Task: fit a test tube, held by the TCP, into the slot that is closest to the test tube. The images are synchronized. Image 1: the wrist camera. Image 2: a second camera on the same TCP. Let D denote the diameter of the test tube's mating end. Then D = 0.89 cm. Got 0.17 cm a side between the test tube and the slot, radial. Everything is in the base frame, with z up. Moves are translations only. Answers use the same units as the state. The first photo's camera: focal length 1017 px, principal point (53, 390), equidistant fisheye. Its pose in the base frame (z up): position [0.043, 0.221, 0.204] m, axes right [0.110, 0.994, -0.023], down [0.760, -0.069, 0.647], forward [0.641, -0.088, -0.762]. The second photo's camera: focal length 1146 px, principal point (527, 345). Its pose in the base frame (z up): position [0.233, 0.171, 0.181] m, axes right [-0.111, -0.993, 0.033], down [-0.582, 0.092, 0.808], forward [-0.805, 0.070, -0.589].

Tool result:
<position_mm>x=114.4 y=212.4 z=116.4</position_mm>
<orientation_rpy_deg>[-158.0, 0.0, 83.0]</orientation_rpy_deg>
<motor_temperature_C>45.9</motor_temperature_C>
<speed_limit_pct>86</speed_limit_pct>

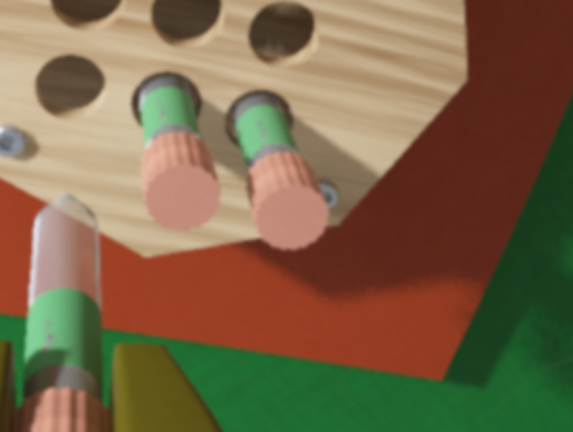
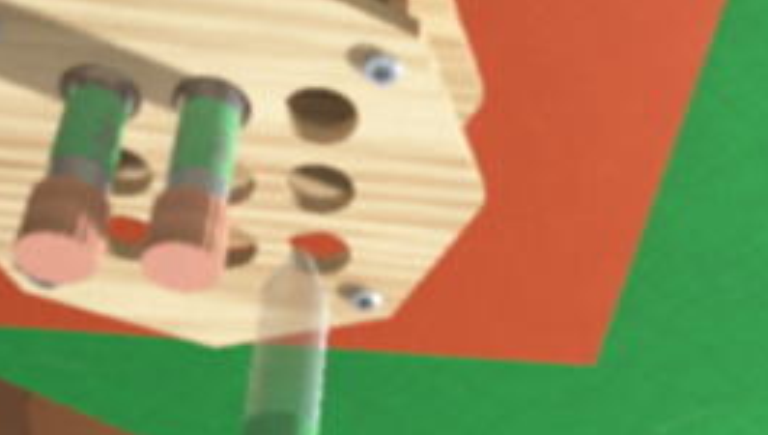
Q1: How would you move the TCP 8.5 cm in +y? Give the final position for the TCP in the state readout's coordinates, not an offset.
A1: x=114.4 y=297.4 z=116.4
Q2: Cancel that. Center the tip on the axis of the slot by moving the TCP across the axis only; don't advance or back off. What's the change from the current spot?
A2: x=-4.0 y=0.6 z=0.0
